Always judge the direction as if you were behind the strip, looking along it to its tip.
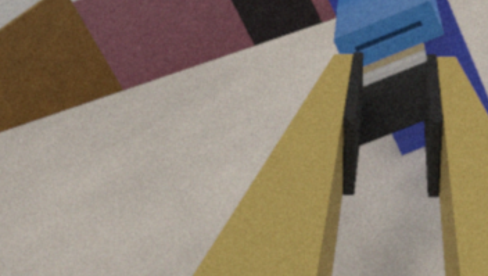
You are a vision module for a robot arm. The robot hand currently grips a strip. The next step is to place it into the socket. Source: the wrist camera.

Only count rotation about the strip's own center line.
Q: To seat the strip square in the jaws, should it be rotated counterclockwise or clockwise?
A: Clockwise
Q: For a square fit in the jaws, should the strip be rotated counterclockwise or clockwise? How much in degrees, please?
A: Clockwise, 24°
